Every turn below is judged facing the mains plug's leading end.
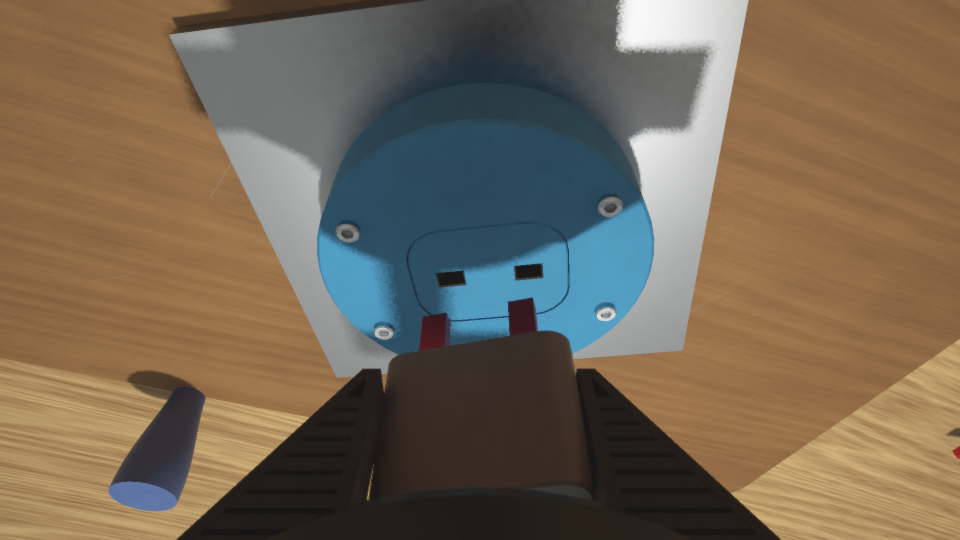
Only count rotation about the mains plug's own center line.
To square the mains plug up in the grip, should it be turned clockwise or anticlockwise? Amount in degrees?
Anticlockwise, 14.2°
